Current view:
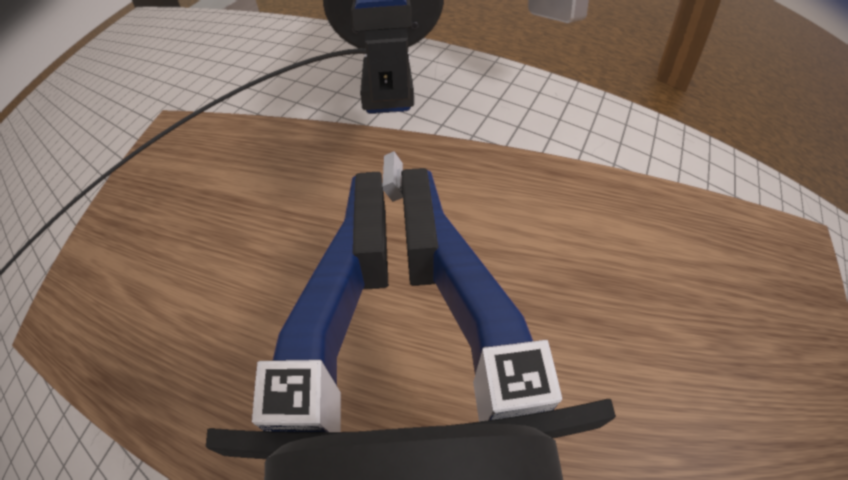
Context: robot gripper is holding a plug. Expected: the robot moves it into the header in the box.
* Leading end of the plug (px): [393, 159]
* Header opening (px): [385, 80]
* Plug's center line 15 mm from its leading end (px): [392, 183]
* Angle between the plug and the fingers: 4°
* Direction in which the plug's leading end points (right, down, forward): [-0.03, -0.73, 0.68]
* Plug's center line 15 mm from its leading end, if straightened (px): [394, 183]
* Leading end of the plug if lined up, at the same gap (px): [385, 82]
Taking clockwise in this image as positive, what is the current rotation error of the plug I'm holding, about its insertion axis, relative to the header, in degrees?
-26°
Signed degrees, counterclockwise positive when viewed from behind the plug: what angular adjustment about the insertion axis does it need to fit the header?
-26
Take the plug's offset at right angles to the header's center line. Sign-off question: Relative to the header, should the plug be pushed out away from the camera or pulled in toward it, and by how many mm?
In toward the camera, 34.5 mm
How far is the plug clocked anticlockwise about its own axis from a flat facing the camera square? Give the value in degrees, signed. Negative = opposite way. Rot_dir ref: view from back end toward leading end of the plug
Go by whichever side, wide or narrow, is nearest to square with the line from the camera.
31
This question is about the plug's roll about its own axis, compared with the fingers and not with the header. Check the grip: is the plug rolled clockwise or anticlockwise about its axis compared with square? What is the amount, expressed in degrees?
Anticlockwise, 26°
